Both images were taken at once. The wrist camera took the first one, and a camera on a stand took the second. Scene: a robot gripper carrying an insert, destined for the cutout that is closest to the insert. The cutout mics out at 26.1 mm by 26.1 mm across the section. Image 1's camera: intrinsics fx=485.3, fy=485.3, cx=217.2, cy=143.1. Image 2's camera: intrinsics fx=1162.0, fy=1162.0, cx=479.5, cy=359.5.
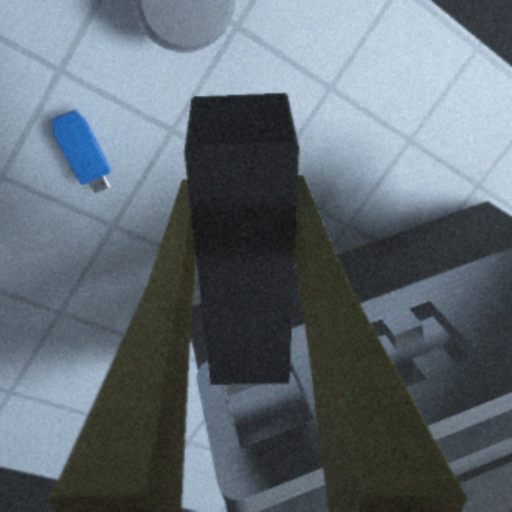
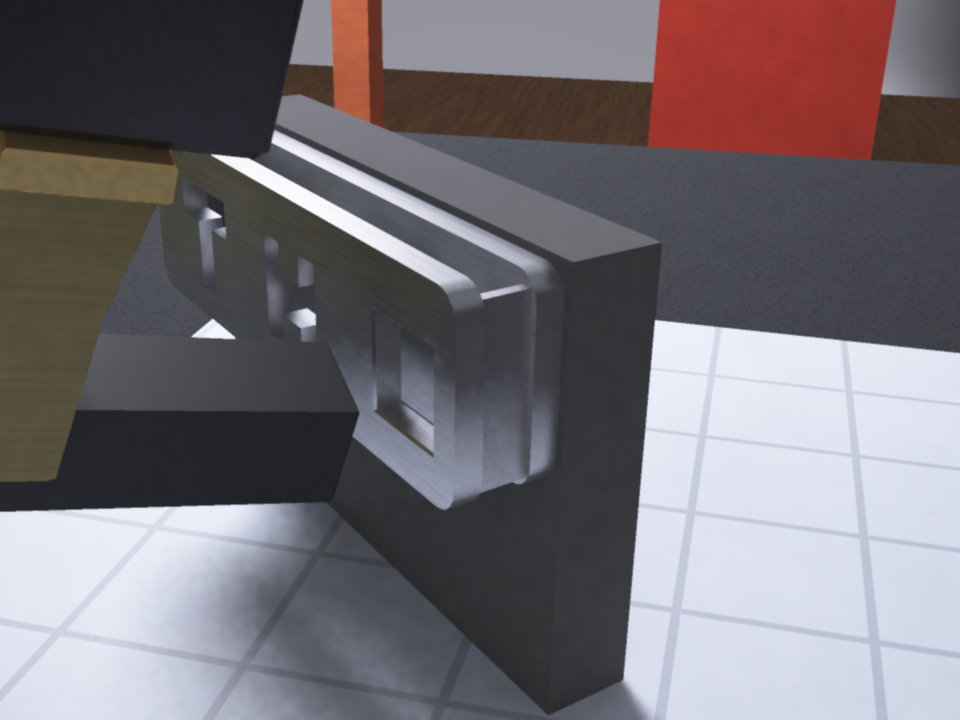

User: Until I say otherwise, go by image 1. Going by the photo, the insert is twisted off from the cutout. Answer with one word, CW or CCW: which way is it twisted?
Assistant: CW
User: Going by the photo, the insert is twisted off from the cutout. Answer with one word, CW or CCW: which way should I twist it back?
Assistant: CCW
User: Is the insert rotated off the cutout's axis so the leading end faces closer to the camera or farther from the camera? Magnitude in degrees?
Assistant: Farther, 11.7 degrees
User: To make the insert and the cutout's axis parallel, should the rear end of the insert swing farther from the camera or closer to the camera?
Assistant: Farther
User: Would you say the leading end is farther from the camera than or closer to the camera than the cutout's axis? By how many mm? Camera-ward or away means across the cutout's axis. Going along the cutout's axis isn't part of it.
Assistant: Farther, 5.2 mm
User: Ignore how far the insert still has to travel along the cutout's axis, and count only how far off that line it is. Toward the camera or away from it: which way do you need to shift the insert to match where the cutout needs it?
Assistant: Toward
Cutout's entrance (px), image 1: (265, 399)
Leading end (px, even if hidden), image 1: (248, 350)
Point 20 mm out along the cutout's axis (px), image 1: (252, 357)
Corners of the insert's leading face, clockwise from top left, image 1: (215, 321), (280, 320), (286, 382), (213, 383)
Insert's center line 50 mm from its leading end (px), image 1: (244, 244)
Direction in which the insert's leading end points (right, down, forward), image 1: [0.06, 0.84, 0.54]
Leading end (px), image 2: (331, 421)
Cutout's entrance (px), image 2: (401, 380)
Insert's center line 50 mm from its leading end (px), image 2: (98, 420)
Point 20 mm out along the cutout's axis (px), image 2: (323, 401)
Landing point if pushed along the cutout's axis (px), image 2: (402, 401)
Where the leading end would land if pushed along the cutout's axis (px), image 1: (260, 387)
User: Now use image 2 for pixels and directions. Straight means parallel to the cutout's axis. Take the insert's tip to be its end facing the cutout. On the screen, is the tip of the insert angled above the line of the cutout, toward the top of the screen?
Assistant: No
